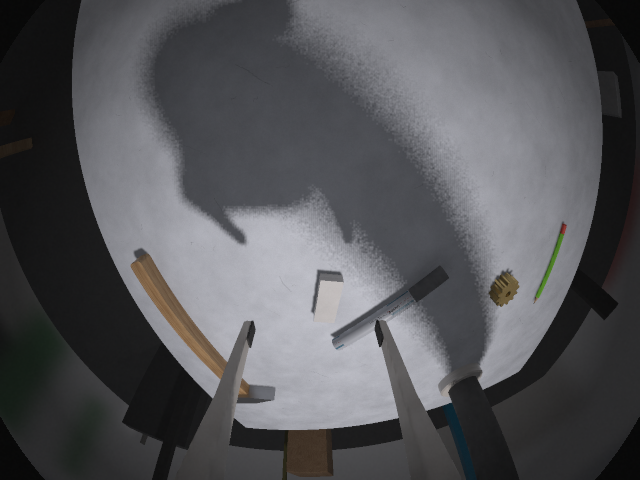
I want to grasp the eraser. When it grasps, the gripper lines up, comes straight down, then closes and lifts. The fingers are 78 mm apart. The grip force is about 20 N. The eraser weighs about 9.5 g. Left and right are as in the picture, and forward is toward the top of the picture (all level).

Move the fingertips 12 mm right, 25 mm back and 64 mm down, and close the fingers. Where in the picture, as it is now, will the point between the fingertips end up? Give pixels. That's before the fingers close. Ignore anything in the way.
[328, 293]

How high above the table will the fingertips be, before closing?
7 mm

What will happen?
It's held firmly, and lifts cleanly.
